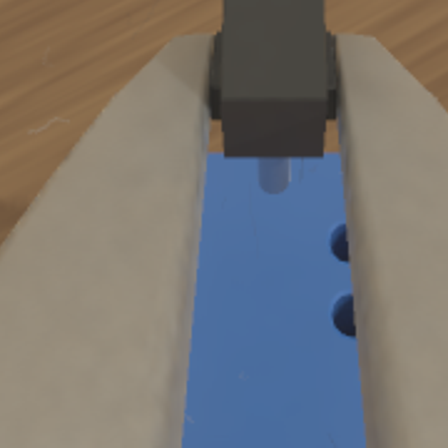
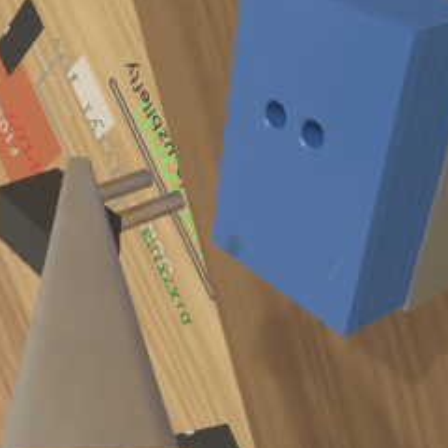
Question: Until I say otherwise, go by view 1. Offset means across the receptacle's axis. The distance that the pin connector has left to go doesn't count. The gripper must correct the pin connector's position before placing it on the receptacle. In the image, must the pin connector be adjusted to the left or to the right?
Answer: To the right
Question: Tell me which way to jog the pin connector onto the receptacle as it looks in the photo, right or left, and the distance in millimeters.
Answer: Right, 13.8 millimeters
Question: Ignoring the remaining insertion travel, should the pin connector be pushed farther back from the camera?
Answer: No.
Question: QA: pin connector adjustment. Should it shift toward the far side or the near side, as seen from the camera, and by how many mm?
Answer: Near side, 9.0 mm
